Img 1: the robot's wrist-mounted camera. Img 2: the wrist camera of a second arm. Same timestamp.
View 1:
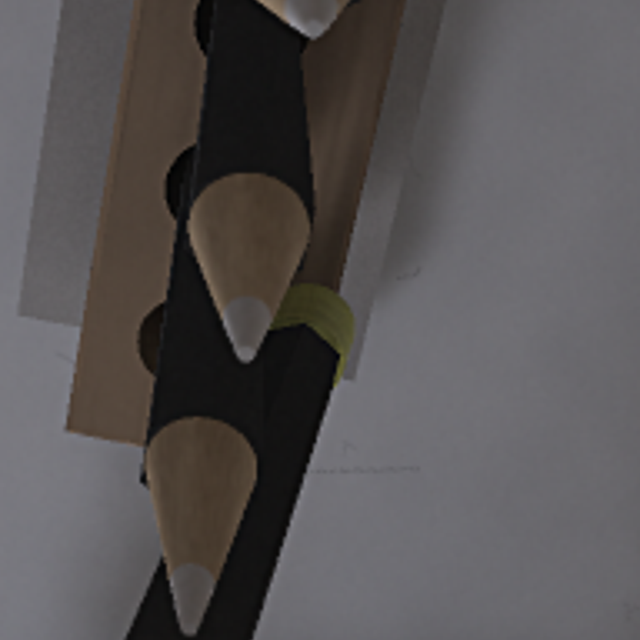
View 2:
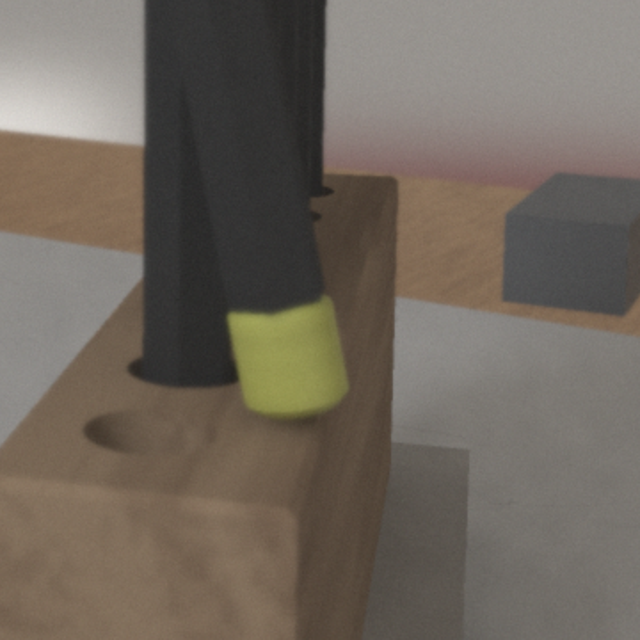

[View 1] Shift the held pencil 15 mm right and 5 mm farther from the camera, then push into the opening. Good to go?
No. That move goes the wrong way. Swing the held pencil's tail end 12 degrees right, pivoting on its leading end. Move the held pencil 15 mm left and 5 mm farther from the camera. Then push it straight in.
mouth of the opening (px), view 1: (190, 344)
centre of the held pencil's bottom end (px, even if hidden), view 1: (313, 319)
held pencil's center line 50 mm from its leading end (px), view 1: (220, 561)
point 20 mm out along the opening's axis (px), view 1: (182, 428)
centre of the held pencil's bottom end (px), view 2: (297, 403)
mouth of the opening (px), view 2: (149, 431)
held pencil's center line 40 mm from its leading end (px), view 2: (224, 27)
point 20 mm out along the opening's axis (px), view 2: (150, 241)
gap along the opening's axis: 2 mm
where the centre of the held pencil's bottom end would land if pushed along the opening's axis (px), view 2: (297, 420)
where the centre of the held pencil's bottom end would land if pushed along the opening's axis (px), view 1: (312, 312)
